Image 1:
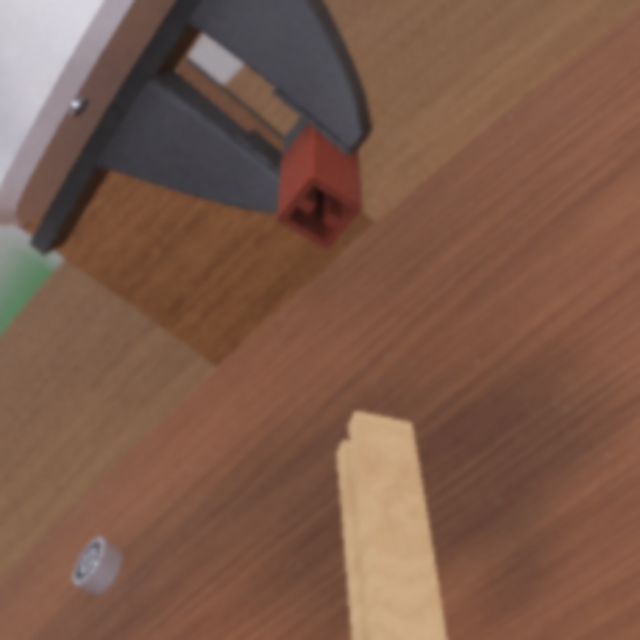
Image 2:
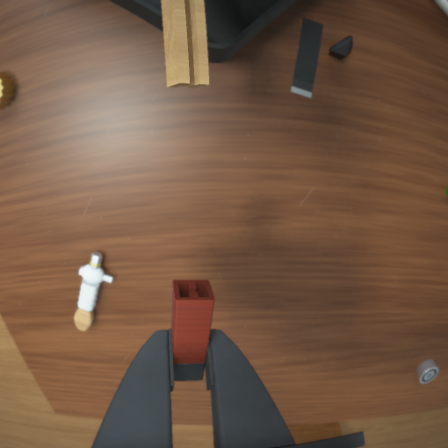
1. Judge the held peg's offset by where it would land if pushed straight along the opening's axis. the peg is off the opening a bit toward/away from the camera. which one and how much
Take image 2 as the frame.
away, 8 mm

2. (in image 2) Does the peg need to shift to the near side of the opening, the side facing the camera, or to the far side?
near

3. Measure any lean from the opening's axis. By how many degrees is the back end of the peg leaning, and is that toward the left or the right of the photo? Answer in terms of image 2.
3°, toward the left.

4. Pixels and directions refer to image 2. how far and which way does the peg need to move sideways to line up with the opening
4 mm right
